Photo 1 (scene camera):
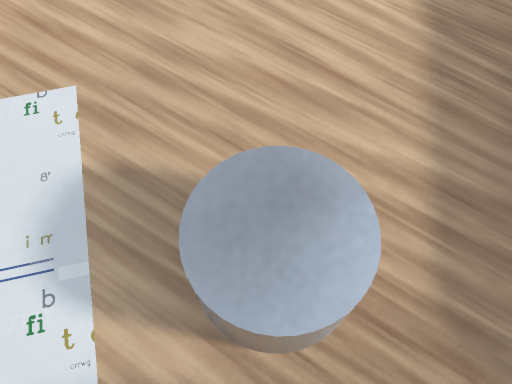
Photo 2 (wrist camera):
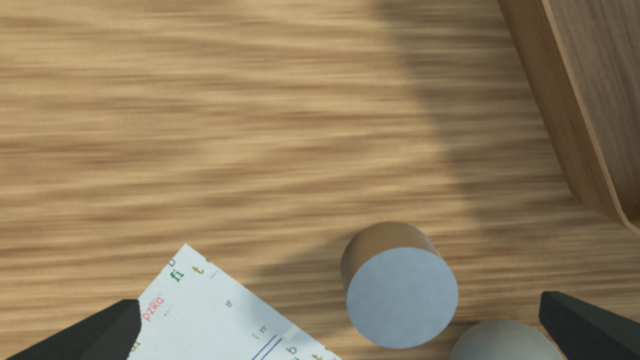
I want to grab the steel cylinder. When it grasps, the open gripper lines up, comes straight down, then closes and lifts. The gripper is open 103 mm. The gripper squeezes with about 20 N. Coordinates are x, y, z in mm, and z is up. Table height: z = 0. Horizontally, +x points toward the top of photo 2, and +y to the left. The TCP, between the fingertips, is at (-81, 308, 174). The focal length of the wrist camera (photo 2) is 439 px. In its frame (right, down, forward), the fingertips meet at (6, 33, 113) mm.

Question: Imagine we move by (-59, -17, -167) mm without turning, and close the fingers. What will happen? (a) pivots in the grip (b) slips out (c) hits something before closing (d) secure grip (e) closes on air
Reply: c

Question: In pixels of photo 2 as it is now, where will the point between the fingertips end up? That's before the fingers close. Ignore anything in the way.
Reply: (345, 252)
